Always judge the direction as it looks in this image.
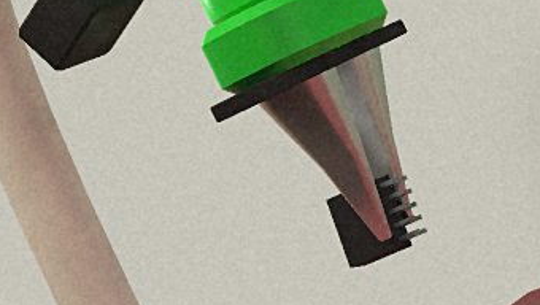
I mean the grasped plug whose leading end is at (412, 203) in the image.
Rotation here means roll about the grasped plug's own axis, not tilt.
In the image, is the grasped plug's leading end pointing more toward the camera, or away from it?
toward
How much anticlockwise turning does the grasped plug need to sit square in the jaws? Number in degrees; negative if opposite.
13.6
